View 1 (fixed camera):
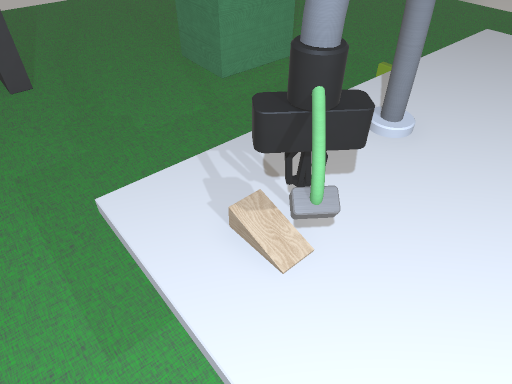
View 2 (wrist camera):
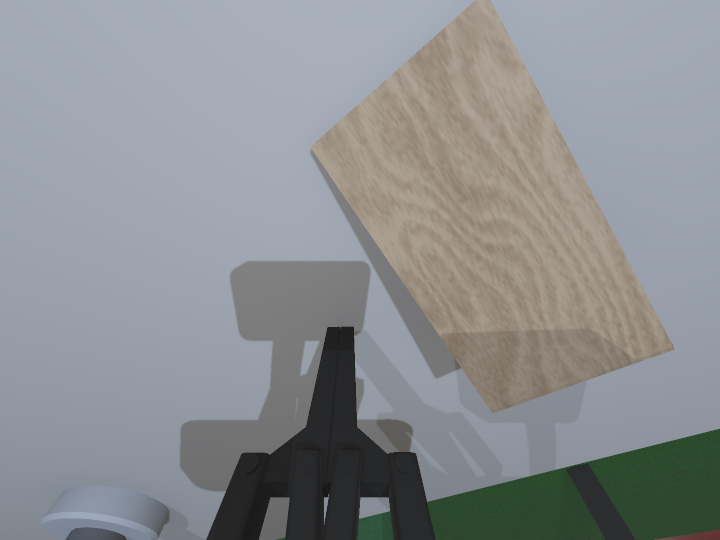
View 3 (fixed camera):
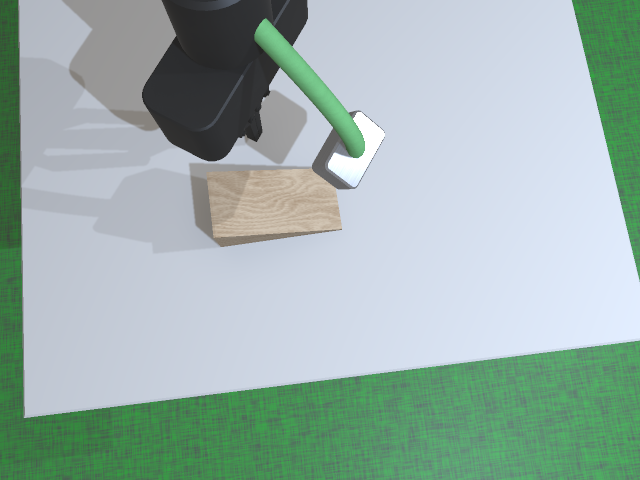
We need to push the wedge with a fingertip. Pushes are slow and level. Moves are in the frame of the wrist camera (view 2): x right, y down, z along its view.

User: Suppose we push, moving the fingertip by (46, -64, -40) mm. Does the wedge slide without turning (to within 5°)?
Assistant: No

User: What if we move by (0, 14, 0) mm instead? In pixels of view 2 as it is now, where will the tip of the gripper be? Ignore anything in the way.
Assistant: (341, 366)

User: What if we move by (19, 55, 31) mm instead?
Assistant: (379, 419)

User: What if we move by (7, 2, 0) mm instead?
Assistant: (357, 338)

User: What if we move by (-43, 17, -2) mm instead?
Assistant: (241, 376)
